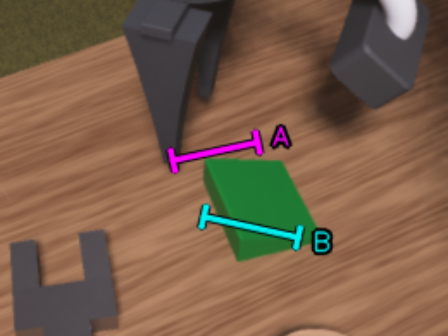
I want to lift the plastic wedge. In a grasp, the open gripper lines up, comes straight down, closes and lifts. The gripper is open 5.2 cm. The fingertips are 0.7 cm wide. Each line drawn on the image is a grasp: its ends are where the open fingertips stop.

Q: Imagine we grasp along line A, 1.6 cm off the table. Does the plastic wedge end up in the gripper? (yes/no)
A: no
